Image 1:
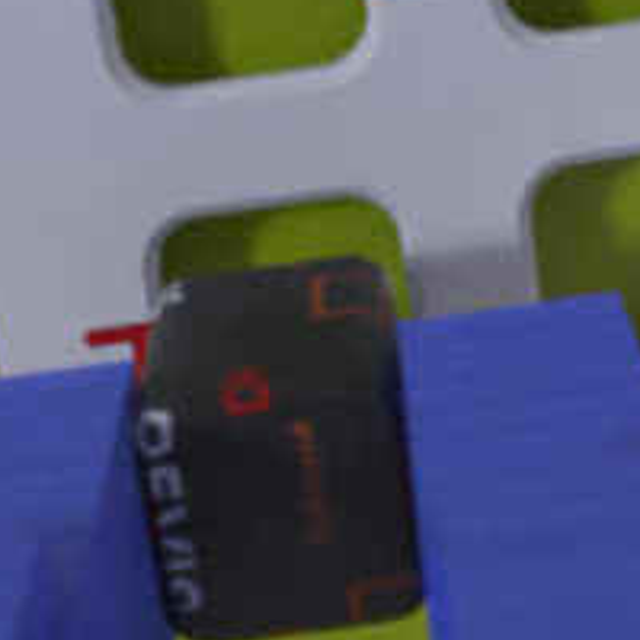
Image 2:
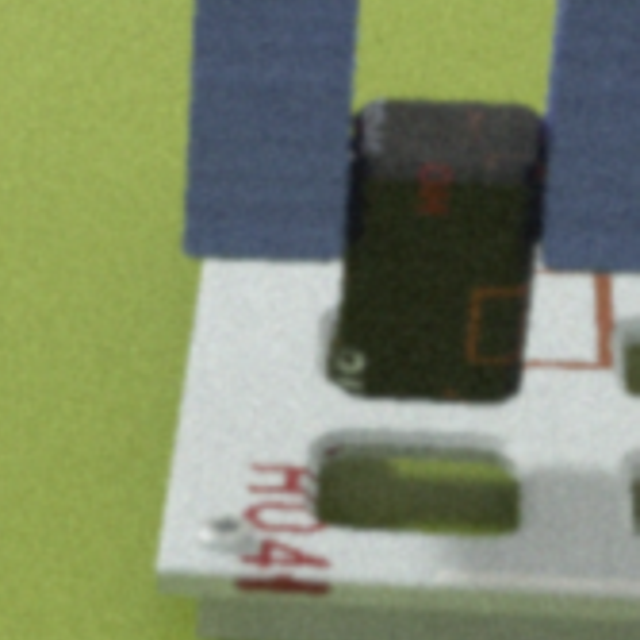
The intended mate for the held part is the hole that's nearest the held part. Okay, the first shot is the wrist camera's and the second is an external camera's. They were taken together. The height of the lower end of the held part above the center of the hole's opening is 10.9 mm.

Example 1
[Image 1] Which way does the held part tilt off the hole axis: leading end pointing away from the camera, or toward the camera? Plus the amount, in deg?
0°
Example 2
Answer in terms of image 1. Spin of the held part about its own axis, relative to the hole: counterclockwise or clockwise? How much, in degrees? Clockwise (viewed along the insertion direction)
0°
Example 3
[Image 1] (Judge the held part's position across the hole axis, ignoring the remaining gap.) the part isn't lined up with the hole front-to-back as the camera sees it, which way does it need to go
back, away from the camera
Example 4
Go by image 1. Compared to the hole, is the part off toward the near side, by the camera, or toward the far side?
Toward the near side, 0.9 mm.
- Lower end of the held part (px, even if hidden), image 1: (284, 371)
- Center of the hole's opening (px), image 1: (289, 325)
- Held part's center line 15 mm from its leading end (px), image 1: (284, 466)
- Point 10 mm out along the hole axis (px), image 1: (288, 378)
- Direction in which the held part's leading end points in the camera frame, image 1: [-0.01, -0.29, 0.96]
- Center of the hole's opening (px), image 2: (418, 481)
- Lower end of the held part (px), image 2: (426, 367)
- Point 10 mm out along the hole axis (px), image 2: (426, 381)
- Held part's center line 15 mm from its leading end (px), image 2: (441, 210)
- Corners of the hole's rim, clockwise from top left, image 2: (320, 430), (520, 440), (522, 534), (312, 523)
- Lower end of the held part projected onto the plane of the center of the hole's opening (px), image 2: (417, 476)
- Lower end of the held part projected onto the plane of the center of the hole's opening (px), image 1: (286, 313)
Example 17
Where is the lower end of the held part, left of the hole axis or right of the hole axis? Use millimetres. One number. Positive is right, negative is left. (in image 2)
-0.1
